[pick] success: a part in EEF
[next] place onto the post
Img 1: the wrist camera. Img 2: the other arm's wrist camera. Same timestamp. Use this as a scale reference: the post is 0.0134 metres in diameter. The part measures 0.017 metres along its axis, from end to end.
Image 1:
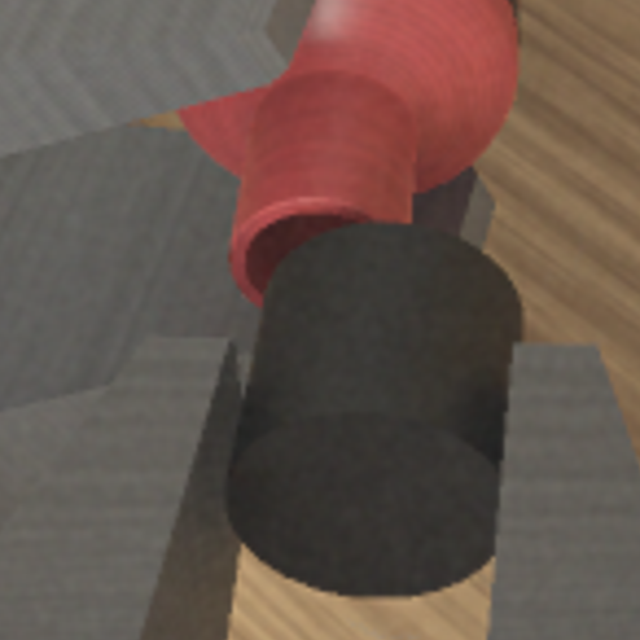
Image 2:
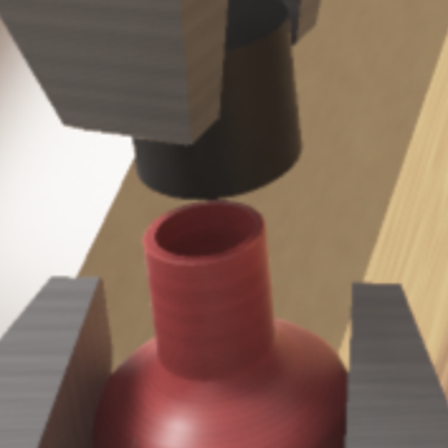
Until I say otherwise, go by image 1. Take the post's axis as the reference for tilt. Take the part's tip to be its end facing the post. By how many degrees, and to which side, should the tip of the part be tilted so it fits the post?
2° to the left
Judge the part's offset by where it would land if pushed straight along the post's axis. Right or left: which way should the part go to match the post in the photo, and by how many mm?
Left, 5.9 mm
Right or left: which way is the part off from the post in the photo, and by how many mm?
Right, 5.9 mm
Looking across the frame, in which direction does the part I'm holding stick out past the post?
To the right.
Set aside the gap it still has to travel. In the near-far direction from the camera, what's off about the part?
It's too near the camera.
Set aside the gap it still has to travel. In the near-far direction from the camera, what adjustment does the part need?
Move it farther from the camera.
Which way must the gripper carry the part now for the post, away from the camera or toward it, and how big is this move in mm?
Away from the camera, 1.6 mm.
